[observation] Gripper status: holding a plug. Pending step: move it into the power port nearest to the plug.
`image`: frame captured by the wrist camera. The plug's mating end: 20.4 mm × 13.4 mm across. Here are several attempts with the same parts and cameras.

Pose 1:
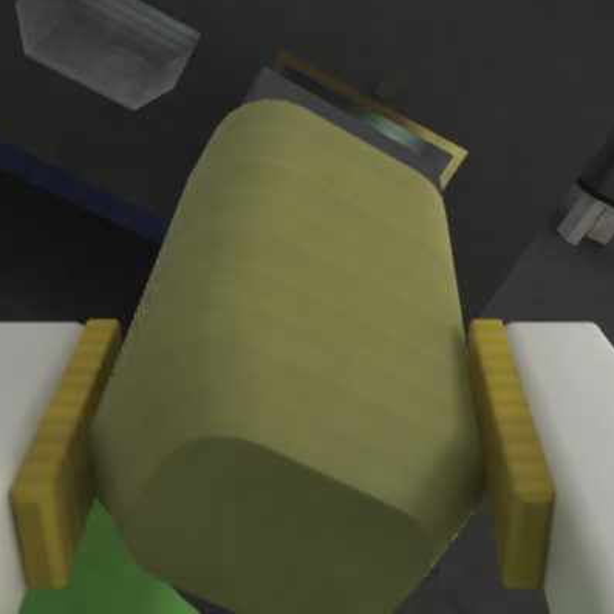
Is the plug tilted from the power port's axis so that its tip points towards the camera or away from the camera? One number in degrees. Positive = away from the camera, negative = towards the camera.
-3

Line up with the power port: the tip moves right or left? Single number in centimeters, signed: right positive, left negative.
+0.2

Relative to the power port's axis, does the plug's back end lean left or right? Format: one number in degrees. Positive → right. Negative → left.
-2

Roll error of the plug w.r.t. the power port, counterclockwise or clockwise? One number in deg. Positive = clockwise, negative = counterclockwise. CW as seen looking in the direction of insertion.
+1
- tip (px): [319, 167]
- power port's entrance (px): [339, 163]
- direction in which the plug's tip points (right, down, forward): [0.03, -0.48, 0.87]

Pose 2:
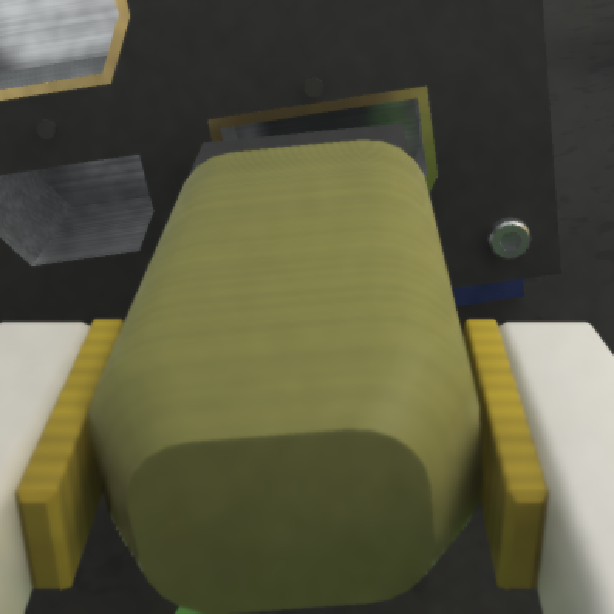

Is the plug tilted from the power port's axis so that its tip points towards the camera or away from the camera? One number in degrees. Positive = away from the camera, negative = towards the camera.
0

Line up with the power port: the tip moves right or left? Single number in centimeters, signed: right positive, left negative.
+0.2

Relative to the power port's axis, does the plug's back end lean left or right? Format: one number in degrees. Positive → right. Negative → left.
0

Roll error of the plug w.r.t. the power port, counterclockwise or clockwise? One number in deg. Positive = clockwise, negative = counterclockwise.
+3
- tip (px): [309, 193]
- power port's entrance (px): [328, 175]
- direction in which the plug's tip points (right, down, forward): [0.01, -0.41, 0.91]

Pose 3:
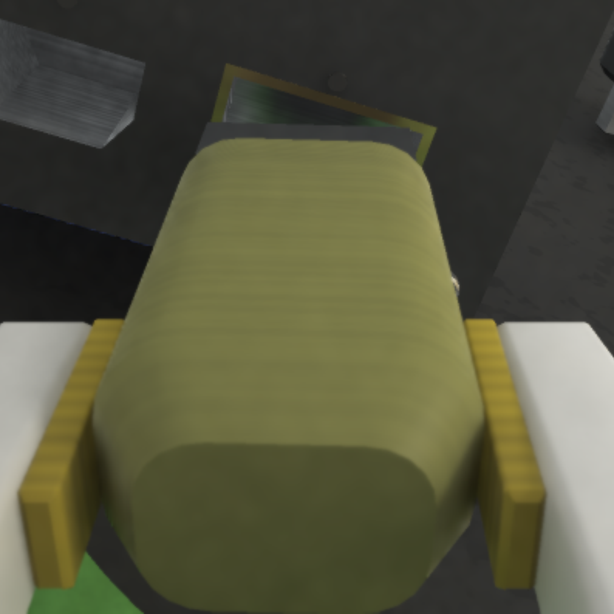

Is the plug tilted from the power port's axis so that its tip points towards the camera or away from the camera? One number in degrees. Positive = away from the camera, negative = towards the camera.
+3

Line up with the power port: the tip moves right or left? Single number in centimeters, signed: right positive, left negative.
0.0

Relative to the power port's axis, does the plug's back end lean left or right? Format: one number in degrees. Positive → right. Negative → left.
+2

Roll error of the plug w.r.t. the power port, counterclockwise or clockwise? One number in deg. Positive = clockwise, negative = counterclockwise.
-15
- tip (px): [307, 185]
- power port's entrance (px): [311, 163]
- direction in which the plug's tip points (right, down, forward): [0.00, -0.43, 0.90]

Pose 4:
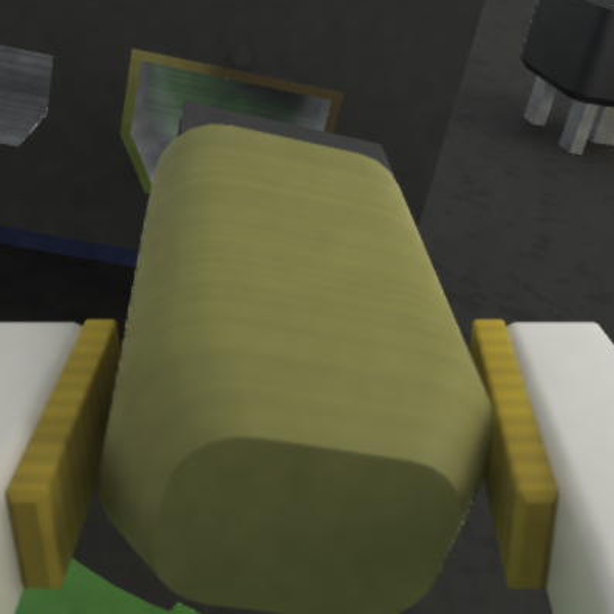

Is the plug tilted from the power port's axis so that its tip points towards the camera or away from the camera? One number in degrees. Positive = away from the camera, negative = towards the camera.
0

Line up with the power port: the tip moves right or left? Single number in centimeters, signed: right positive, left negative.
-0.5

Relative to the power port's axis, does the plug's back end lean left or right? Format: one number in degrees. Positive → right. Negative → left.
+3

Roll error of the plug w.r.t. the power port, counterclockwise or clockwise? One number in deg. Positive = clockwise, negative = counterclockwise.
+2
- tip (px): [269, 181]
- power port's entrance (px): [226, 140]
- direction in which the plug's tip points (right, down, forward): [-0.10, -0.44, 0.89]

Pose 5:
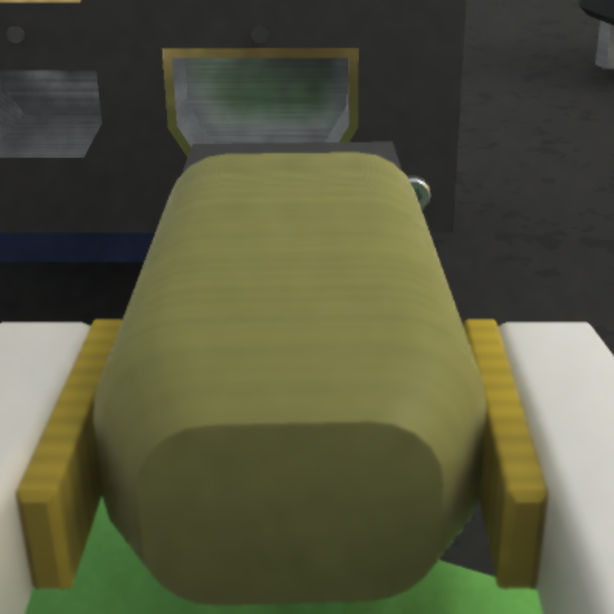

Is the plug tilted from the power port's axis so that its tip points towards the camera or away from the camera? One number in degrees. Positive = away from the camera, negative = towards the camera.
+3

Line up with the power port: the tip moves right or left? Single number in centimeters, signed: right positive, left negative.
-0.5

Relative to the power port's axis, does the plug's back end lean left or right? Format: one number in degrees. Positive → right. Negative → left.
+2

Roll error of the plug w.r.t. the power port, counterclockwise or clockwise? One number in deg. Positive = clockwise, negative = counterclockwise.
0
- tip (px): [294, 203]
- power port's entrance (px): [262, 114]
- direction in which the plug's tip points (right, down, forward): [-0.04, -0.38, 0.93]
